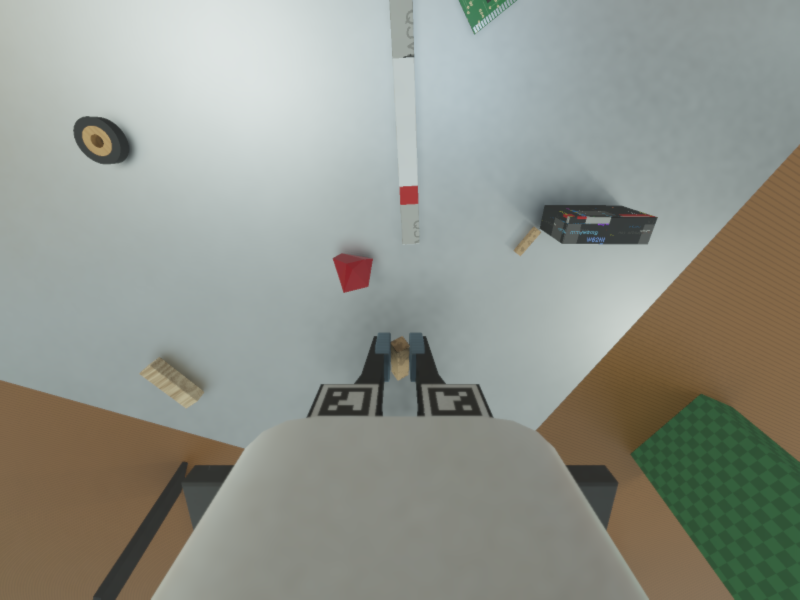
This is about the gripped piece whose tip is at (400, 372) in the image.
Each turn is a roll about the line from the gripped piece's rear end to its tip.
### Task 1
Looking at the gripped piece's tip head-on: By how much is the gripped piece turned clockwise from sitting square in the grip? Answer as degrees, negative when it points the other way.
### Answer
31
